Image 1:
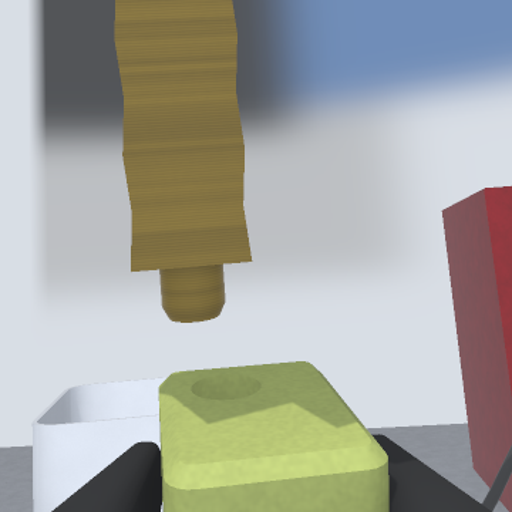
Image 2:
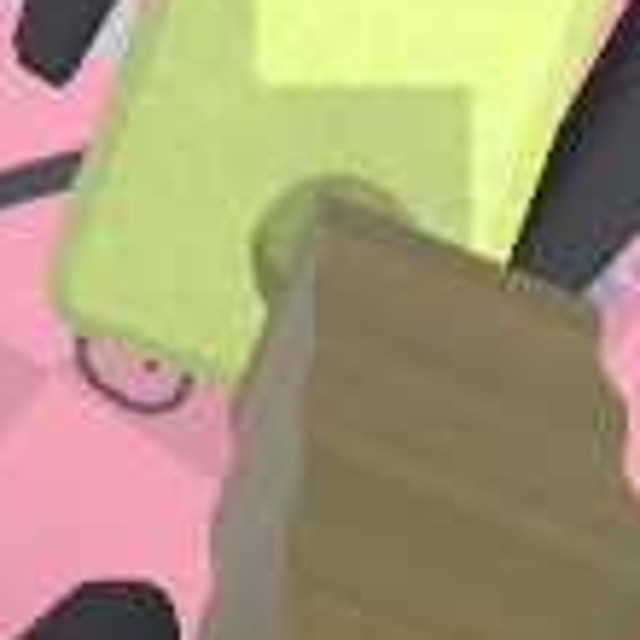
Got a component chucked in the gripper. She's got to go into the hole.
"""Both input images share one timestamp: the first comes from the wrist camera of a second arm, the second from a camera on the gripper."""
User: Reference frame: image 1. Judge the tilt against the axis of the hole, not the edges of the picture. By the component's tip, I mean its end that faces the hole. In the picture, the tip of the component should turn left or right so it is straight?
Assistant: left

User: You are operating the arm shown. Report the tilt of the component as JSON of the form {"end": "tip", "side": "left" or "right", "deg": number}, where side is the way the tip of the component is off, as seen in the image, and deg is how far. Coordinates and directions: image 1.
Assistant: {"end": "tip", "side": "right", "deg": 2}

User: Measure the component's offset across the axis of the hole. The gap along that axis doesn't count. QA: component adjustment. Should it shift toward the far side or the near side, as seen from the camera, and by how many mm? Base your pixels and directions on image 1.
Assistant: Far side, 2 mm
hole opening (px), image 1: (226,386)
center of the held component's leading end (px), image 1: (194,315)
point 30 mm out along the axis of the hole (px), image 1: (218,146)
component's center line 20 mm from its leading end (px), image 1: (183,150)
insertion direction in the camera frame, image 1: [0.03, 1.00, 0.02]
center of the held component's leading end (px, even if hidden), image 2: (414,308)
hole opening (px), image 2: (336,259)
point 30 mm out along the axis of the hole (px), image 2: (297,472)
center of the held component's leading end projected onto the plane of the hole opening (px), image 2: (418,251)
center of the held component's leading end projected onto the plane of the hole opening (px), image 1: (197,394)
